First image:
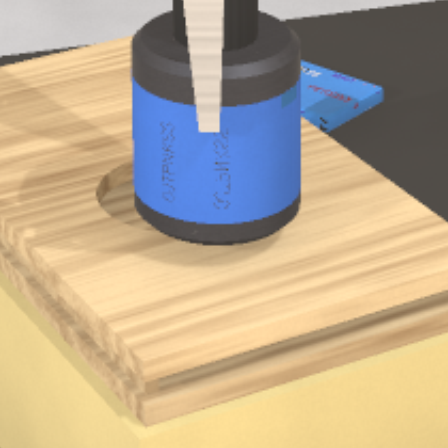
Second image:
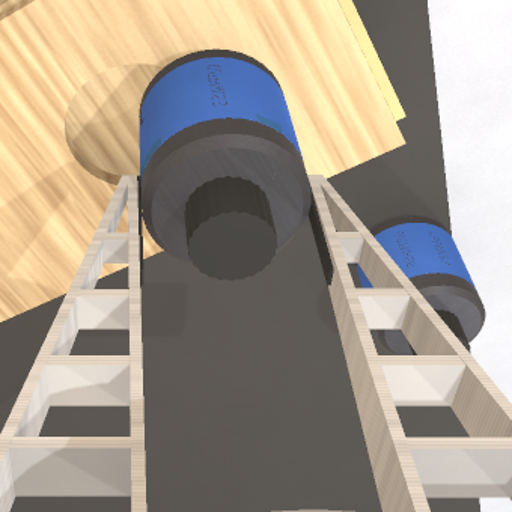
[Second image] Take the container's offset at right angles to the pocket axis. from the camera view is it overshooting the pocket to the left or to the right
to the right

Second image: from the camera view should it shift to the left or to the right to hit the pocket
to the left

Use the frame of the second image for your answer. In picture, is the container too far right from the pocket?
Yes

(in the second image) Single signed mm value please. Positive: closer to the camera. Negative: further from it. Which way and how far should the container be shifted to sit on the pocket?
-7
